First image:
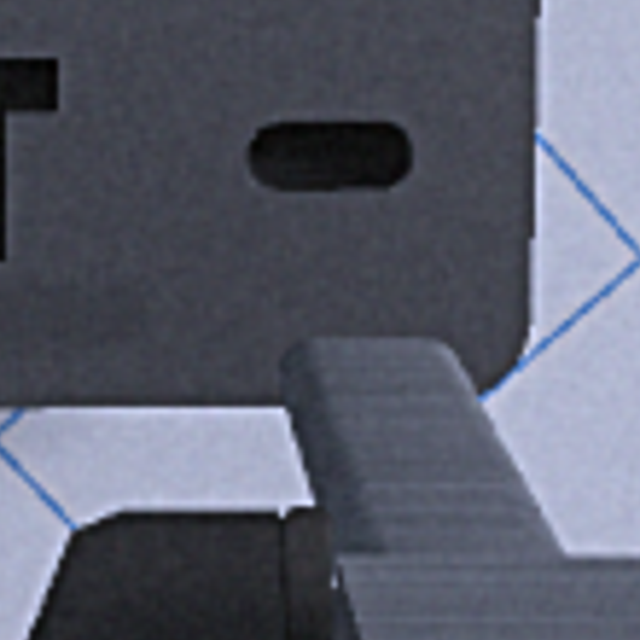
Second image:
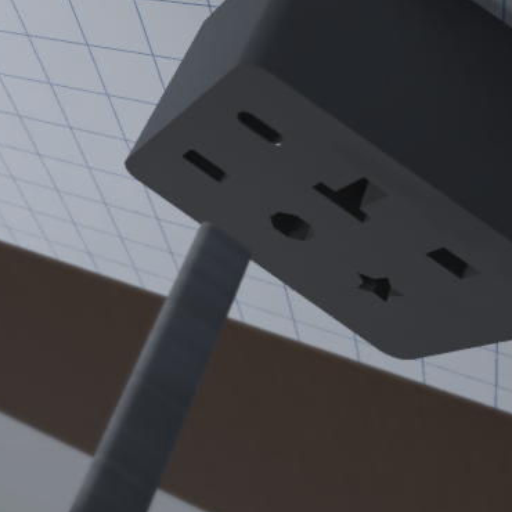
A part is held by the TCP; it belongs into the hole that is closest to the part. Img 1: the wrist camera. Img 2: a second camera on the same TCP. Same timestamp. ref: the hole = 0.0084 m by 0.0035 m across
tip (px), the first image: (368, 374)
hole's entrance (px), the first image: (329, 157)
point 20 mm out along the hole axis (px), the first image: (365, 221)
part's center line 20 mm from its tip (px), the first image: (410, 473)
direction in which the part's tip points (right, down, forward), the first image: [0.00, -0.25, 0.97]
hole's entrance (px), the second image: (260, 128)
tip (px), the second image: (226, 239)
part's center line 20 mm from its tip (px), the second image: (169, 372)
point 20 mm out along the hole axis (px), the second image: (214, 229)
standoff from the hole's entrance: 24 mm
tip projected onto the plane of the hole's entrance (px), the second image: (281, 114)
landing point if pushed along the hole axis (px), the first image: (325, 279)
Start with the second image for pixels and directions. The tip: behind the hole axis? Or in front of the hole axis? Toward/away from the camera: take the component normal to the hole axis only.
in front
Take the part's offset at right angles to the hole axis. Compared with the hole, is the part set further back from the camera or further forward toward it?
Further forward
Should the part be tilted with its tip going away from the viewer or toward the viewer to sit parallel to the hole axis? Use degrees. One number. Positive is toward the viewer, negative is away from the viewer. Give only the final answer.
-1
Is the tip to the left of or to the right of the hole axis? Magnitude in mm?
2 mm right
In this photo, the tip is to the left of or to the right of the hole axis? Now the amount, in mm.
2 mm right
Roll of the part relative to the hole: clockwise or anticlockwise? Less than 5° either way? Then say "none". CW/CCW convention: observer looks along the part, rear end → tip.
none
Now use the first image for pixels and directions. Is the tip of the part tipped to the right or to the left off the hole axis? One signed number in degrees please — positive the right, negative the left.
1
